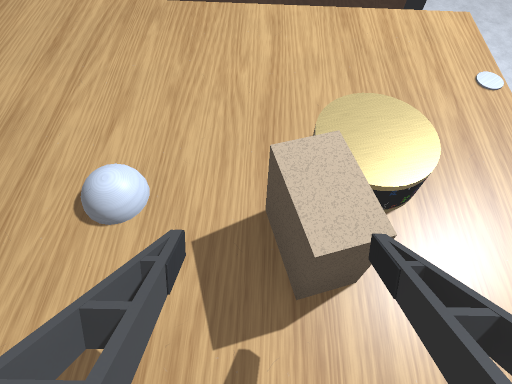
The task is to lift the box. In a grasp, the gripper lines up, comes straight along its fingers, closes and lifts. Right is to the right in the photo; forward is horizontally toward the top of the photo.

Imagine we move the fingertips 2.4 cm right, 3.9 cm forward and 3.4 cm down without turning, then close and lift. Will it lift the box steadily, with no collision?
Yes

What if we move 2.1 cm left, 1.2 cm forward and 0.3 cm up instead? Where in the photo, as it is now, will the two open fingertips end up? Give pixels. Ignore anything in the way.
(137, 212) and (317, 216)

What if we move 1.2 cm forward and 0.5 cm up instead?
(186, 211) and (368, 215)

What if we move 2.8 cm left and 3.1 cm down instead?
(139, 268) and (295, 271)

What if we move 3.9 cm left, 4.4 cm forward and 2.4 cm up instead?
(95, 122) and (276, 126)

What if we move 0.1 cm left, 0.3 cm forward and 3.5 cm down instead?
(196, 264) and (347, 266)

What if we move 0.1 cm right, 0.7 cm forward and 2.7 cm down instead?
(198, 251) and (353, 254)
